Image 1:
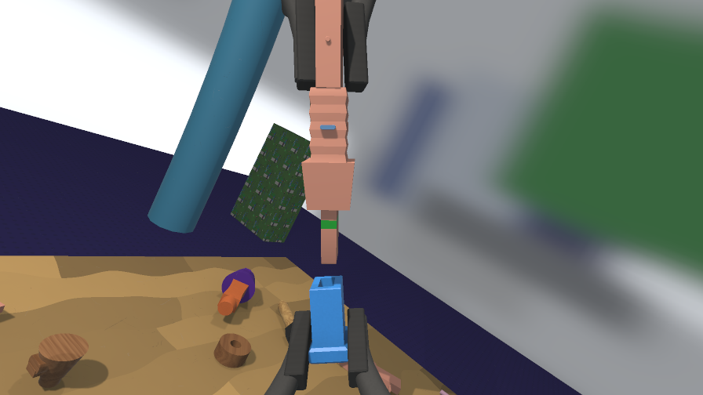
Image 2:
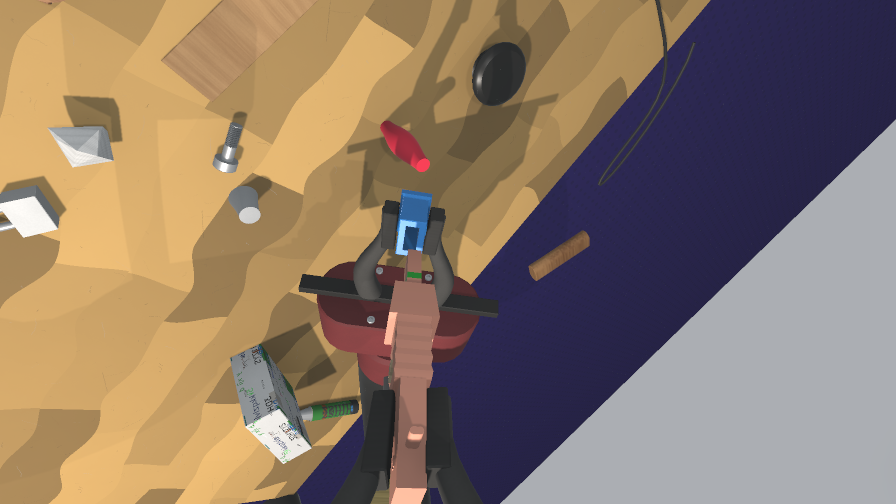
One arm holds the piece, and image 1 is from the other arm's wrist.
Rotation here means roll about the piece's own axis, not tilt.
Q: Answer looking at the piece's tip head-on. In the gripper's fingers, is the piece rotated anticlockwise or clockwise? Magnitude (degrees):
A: Anticlockwise, 13°
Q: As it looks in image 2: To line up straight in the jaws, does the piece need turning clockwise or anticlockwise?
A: Anticlockwise
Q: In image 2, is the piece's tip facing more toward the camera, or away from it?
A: Away
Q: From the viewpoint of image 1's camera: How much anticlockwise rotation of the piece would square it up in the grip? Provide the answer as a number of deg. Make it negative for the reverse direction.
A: +13
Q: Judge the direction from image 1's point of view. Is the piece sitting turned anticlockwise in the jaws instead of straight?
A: No
